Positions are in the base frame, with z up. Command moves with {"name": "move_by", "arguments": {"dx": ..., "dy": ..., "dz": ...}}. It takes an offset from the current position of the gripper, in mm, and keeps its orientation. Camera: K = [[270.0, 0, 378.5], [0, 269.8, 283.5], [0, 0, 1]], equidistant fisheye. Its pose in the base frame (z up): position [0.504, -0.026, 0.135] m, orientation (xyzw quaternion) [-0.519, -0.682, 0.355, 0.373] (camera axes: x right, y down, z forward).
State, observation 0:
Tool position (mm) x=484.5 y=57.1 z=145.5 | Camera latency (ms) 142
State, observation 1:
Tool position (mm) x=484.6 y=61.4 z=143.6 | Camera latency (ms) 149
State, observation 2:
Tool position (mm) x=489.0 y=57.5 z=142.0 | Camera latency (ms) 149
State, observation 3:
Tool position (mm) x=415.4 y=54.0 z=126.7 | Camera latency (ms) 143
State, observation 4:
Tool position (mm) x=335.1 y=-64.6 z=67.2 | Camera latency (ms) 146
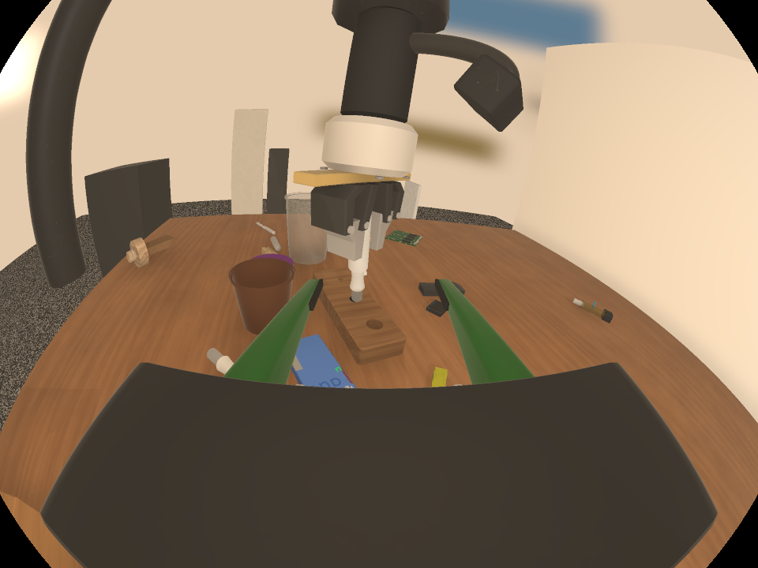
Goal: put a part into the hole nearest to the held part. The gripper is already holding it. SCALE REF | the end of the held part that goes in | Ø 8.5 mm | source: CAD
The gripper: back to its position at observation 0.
{"name": "move_by", "arguments": {"dx": 149.4, "dy": 121.7, "dz": 78.3}}
